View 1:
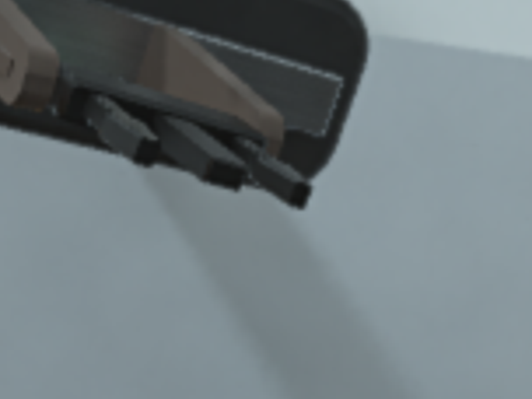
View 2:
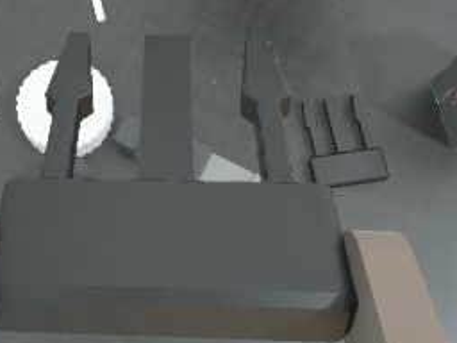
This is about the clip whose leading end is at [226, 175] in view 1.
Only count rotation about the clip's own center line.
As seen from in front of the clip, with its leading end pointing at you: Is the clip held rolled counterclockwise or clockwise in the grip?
clockwise
